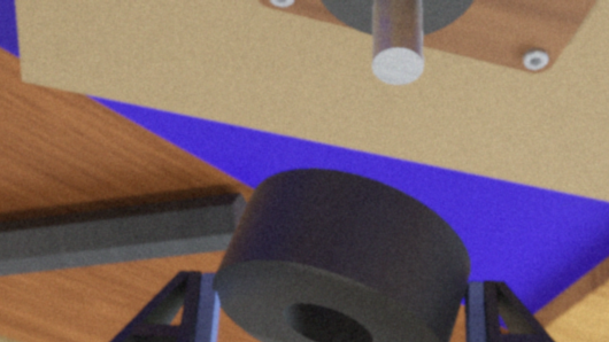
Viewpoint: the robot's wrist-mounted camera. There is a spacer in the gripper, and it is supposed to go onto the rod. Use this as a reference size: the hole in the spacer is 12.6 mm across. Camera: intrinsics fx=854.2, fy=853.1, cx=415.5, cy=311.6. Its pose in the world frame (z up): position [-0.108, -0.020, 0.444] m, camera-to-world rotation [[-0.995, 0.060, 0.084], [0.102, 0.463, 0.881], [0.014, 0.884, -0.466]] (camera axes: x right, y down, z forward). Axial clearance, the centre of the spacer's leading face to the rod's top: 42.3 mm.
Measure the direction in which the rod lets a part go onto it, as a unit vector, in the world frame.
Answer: [0.00, 0.00, -1.00]
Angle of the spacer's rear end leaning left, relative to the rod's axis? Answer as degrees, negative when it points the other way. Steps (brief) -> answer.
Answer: Leading end at [360, 240]
10 mm back along its center line: [337, 300]
If it were straight, that would be at [359, 302]
The difference has a component of 21.6 px left
At about 7.43 px/mm, that's 21.6 / 7.43 = 2.9 mm
Its rear end leans asin(2.9 / 10) = 17° that way, so its leading end points right
Answer: 17
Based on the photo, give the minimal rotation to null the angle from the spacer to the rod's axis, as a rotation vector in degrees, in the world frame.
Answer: [-1, -17, 0]
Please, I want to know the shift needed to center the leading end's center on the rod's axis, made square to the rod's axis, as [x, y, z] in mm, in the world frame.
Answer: [-4.1, 10.8, 0.0]
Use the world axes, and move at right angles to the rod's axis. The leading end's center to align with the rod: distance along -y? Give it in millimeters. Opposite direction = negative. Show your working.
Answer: Move right ≈ 5.6 mm, along [-0.99, 0.14, 0.00]
Move farther from the camera ≈ 10.1 mm, along [0.14, 0.99, 0.00]
y: 5.6 × 0.14 + 10.1 × 0.99 = 10.8 mm
Answer: -10.8
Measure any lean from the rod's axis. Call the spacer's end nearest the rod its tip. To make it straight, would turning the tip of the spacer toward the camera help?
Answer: No
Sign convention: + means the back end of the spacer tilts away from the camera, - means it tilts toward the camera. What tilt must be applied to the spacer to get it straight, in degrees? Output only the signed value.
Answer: -2
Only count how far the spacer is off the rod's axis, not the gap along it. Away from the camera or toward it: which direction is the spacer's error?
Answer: Toward the camera.
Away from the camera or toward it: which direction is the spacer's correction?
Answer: Away from the camera.
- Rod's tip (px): [397, 66]
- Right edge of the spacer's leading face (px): [471, 270]
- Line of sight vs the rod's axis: 46°
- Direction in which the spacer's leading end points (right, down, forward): [0.28, -0.86, 0.44]
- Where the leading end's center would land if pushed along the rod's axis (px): [364, 21]
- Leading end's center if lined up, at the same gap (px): [398, 276]
